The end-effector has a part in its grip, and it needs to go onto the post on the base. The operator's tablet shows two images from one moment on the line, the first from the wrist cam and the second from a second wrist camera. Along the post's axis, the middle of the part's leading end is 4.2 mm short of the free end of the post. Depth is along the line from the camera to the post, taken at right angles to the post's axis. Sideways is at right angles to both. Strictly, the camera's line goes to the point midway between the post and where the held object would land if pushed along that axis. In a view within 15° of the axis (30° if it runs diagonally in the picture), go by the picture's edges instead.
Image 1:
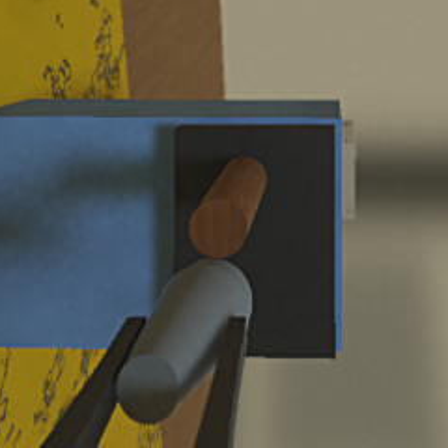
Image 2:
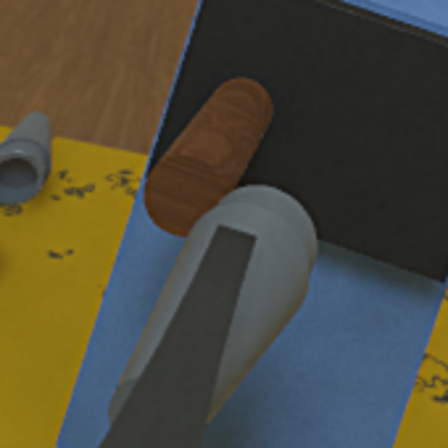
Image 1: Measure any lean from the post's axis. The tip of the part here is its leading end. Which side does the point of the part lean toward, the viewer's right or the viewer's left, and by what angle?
The viewer's right, 7°
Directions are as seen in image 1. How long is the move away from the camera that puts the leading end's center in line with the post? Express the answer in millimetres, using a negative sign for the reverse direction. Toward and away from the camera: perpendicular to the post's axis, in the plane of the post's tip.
-15.3
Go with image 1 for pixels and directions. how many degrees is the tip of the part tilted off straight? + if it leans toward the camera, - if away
-4°
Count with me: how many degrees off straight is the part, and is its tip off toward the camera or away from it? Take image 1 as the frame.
4 degrees, away from the camera.
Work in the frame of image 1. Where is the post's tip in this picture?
(218, 228)
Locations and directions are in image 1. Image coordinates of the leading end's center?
(212, 300)
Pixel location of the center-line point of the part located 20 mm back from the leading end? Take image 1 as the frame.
(187, 335)
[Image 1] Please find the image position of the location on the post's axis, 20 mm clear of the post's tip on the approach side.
(200, 261)
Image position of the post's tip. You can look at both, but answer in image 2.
(183, 196)
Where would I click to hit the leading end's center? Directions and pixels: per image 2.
(262, 240)
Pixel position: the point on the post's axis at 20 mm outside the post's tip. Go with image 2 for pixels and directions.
(145, 254)
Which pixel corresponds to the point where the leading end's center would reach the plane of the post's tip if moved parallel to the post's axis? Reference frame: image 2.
(267, 228)
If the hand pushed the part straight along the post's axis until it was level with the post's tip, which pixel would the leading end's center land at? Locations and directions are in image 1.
(215, 292)
